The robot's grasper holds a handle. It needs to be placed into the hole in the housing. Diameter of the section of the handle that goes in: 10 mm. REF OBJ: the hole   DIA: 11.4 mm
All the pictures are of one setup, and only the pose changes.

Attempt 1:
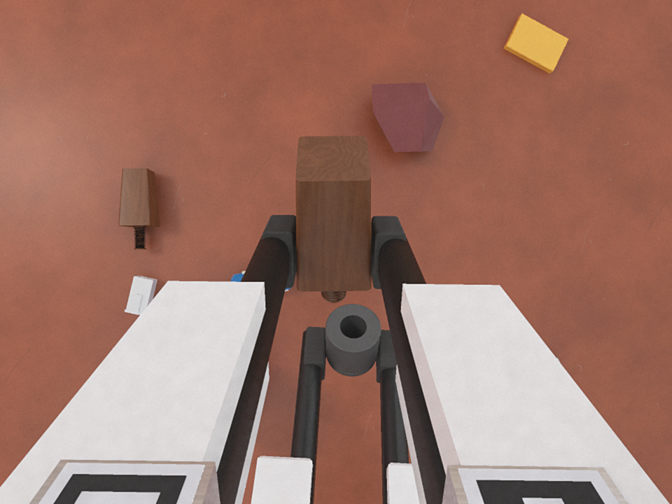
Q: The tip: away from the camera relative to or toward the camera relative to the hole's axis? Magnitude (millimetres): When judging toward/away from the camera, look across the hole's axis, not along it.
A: 0.6 mm toward
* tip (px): x=333, y=292
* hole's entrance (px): x=353, y=326
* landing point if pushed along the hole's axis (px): x=333, y=326

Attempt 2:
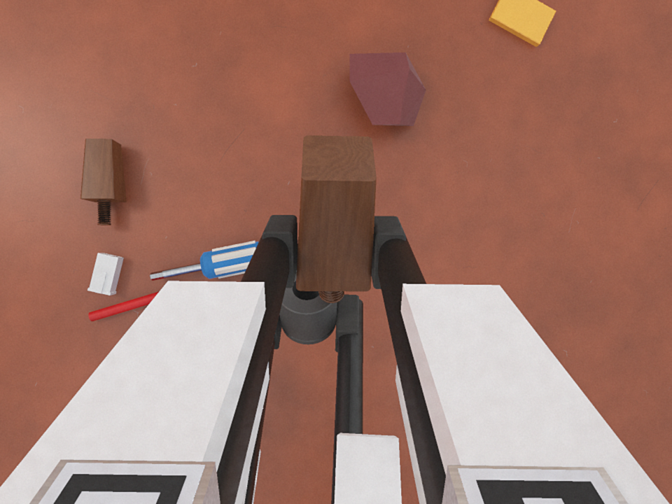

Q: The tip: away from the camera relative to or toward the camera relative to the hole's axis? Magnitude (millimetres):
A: 3.1 mm toward
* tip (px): x=331, y=292
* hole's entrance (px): x=307, y=287
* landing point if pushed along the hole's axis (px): x=331, y=293

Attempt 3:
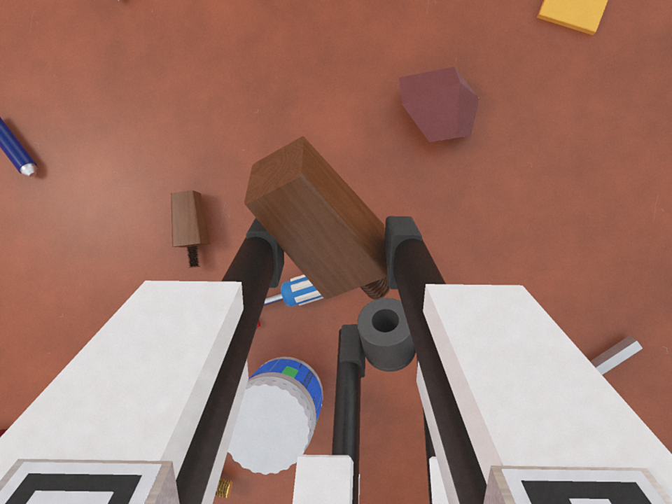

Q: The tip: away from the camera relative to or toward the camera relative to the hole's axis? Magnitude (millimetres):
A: 2.1 mm toward
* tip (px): x=379, y=289
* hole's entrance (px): x=385, y=320
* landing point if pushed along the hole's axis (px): x=385, y=324

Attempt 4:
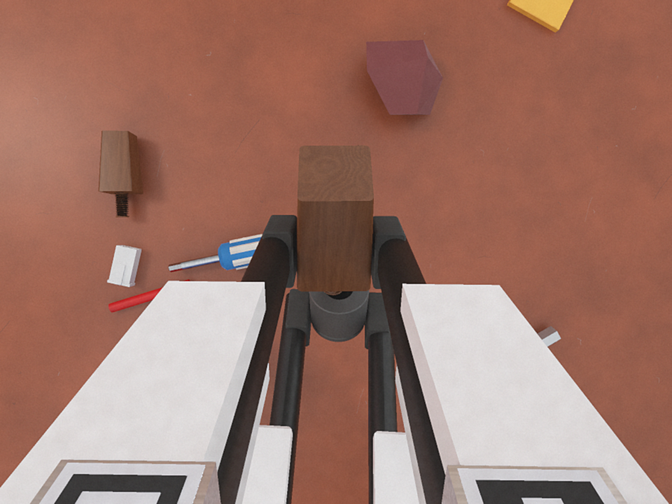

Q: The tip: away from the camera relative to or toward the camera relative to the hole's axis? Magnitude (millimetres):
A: 0.1 mm away
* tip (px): x=332, y=284
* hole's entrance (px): x=339, y=287
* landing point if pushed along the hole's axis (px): x=332, y=287

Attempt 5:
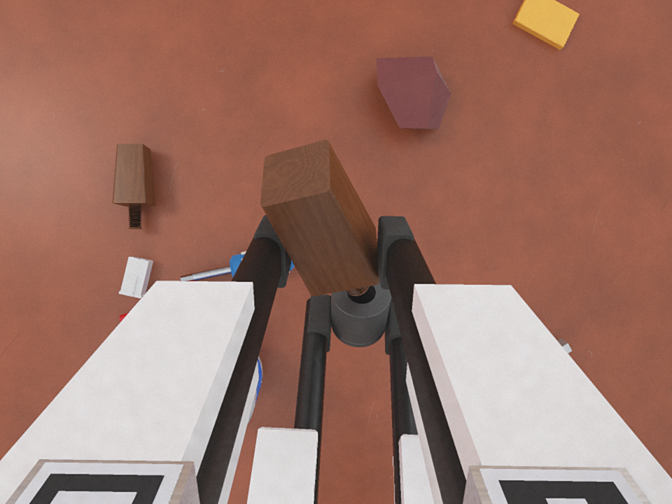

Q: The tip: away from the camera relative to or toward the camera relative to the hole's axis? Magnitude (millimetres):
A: 0.9 mm toward
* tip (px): x=357, y=285
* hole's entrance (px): x=361, y=291
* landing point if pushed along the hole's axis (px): x=356, y=293

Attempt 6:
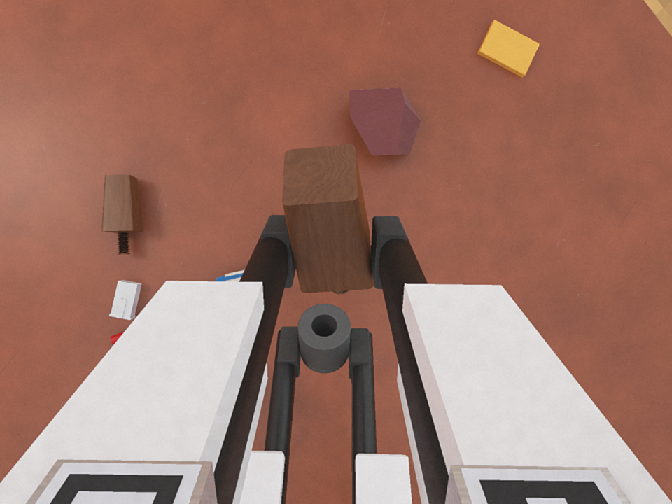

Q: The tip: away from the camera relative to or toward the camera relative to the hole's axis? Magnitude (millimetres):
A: 0.8 mm toward
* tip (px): x=340, y=283
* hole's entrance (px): x=324, y=325
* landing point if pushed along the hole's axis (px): x=339, y=327

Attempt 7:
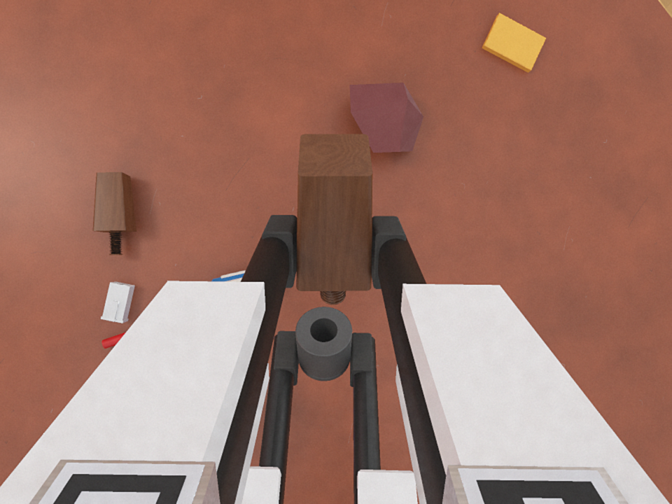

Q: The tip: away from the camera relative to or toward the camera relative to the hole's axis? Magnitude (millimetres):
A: 2.1 mm away
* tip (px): x=333, y=294
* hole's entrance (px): x=323, y=329
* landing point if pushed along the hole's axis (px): x=332, y=325
